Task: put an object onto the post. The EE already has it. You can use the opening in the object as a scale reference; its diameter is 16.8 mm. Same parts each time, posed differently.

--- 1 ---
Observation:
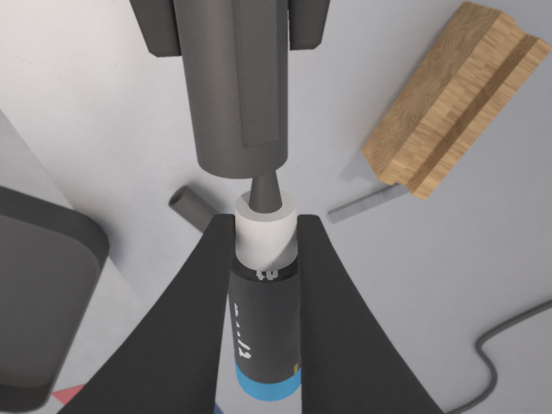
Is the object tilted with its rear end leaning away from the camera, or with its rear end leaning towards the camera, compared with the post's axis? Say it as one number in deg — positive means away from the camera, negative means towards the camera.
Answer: 0
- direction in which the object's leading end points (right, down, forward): [0.02, 0.82, 0.57]
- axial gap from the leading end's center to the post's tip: 3.1 mm

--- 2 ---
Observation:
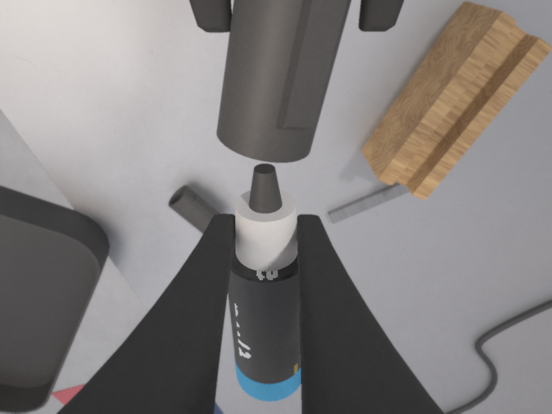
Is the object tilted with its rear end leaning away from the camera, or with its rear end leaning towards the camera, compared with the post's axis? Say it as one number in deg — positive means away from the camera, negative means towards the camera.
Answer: 2
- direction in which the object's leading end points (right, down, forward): [-0.20, 0.83, 0.52]
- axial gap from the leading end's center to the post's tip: 7.8 mm

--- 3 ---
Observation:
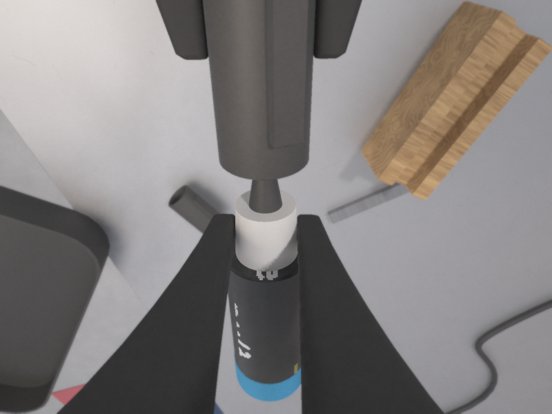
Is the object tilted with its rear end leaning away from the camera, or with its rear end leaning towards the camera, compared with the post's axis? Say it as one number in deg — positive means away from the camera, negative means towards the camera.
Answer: 0
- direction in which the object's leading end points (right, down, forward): [0.01, 0.82, 0.57]
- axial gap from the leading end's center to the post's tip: 2.6 mm

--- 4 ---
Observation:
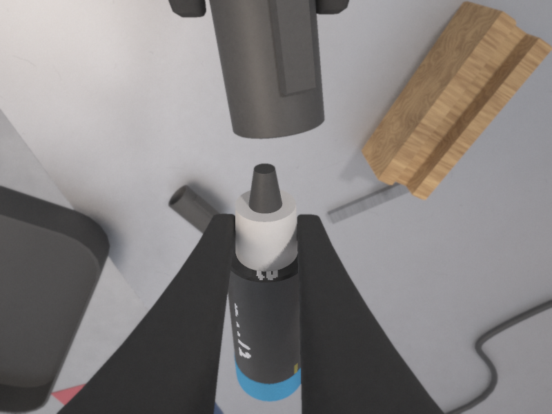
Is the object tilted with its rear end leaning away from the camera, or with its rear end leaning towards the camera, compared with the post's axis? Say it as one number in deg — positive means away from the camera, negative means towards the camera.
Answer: 9
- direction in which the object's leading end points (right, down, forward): [0.13, 0.89, 0.44]
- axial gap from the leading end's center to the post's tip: 9.5 mm

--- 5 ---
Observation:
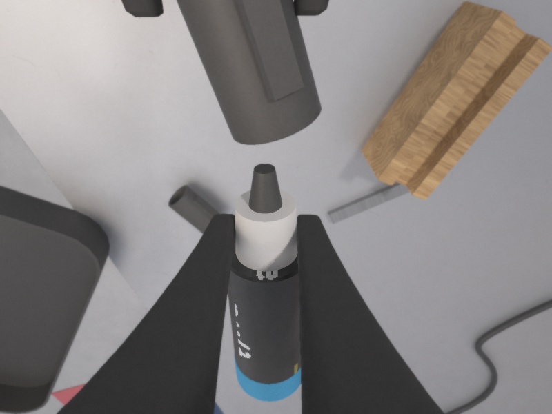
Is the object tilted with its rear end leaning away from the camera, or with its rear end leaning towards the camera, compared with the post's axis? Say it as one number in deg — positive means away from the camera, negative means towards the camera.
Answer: 1
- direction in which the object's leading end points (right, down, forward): [0.30, 0.79, 0.53]
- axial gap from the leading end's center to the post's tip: 10.4 mm

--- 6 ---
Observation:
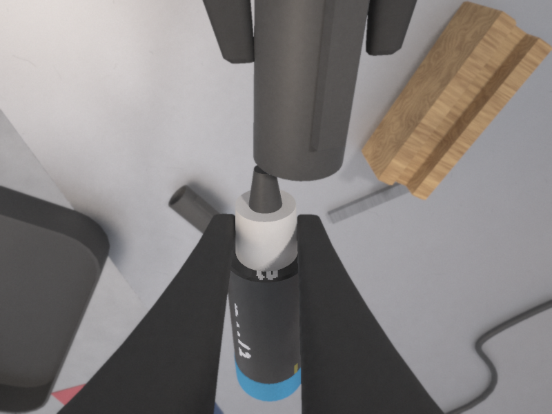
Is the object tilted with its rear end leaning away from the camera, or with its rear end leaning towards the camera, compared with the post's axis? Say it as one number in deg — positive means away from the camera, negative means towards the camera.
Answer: -2
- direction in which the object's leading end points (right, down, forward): [-0.04, 0.80, 0.60]
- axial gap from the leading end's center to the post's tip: 2.6 mm

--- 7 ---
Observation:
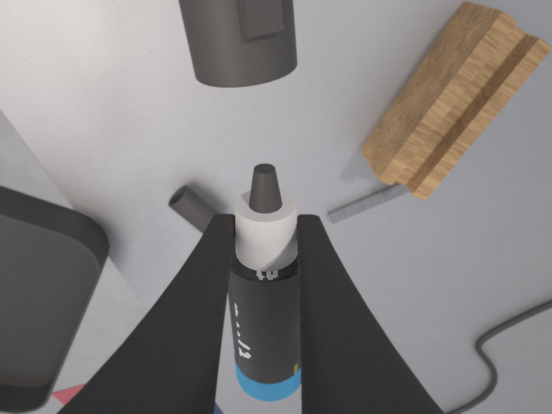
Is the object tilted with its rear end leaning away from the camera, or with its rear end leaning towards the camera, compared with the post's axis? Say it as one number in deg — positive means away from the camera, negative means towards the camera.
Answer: -1
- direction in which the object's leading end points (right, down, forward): [0.10, 0.81, 0.58]
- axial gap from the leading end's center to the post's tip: 21.4 mm

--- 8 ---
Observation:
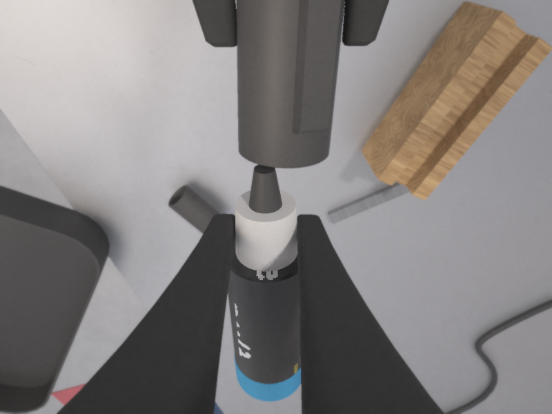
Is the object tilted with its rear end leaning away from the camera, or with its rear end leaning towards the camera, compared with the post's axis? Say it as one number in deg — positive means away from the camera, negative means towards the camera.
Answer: 6
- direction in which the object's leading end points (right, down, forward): [-0.03, 0.88, 0.48]
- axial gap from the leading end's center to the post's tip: 4.2 mm
